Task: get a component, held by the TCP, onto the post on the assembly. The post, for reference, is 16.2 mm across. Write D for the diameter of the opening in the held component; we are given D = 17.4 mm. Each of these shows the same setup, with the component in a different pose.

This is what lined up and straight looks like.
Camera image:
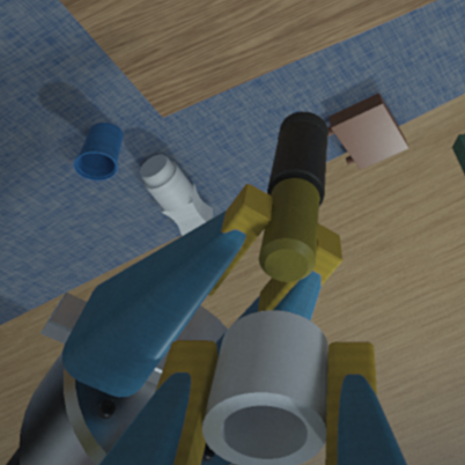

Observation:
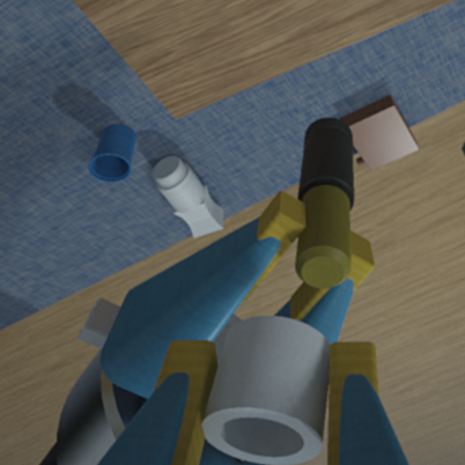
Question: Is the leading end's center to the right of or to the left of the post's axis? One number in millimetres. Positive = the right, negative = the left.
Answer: -9.6
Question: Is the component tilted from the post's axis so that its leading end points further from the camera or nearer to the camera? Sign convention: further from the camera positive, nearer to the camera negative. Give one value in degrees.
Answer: -8
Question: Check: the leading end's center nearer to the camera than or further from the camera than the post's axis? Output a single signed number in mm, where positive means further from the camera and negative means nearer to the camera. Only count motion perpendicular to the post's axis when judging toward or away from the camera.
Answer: -3.2
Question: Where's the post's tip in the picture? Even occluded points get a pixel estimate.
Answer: (322, 272)

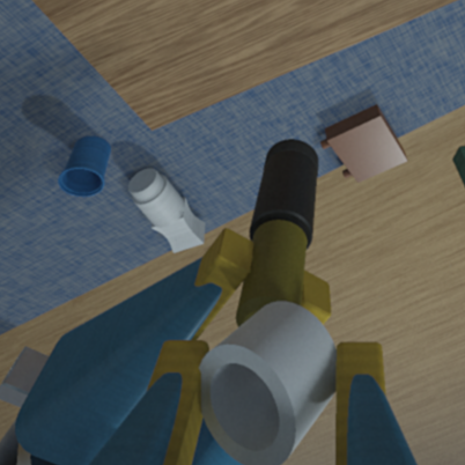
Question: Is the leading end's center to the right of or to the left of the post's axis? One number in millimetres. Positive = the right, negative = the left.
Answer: 7.1
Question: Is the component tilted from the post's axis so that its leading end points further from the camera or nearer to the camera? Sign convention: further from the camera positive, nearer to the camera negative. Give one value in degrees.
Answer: 16
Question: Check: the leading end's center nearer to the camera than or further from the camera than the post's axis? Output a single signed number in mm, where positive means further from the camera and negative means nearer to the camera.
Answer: -1.2
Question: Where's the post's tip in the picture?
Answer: (266, 326)

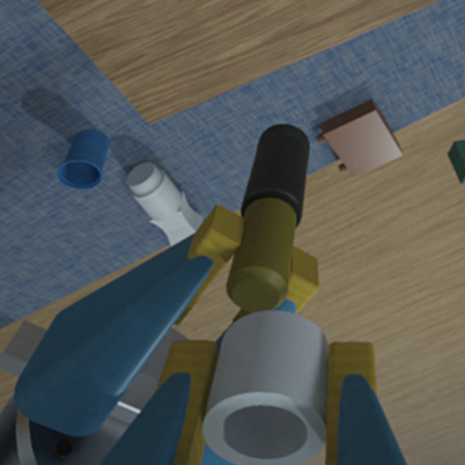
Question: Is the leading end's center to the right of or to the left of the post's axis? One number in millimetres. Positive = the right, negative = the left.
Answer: 6.9
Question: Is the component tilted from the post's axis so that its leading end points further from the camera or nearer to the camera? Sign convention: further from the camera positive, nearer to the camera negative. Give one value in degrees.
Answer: 0
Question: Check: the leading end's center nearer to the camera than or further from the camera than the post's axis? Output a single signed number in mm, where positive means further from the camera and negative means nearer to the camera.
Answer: 0.2
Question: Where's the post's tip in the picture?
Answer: (255, 296)
